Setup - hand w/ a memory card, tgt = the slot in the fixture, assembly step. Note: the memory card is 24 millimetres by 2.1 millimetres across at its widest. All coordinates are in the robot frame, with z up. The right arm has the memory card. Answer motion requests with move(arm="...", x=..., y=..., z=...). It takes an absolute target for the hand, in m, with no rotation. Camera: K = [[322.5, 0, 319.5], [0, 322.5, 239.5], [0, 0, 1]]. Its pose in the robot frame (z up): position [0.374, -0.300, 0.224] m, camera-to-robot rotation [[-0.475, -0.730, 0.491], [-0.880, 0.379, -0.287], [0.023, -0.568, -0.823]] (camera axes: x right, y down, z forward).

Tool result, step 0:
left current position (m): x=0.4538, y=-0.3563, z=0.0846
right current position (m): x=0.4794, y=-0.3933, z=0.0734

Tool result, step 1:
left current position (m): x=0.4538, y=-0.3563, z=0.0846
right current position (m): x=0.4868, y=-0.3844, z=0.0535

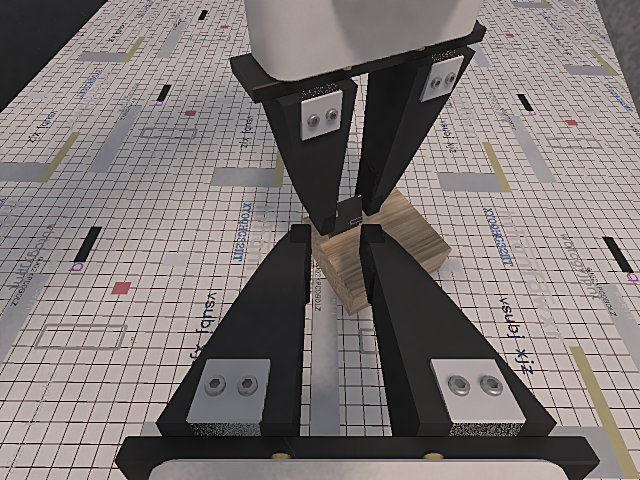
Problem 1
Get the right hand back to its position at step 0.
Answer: move(arm="right", x=0.4794, y=-0.3933, z=0.0734)
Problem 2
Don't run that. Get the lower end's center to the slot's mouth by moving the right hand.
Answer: move(arm="right", x=0.4891, y=-0.3833, z=0.0490)
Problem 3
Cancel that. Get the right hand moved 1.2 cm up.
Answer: move(arm="right", x=0.4868, y=-0.3844, z=0.0655)
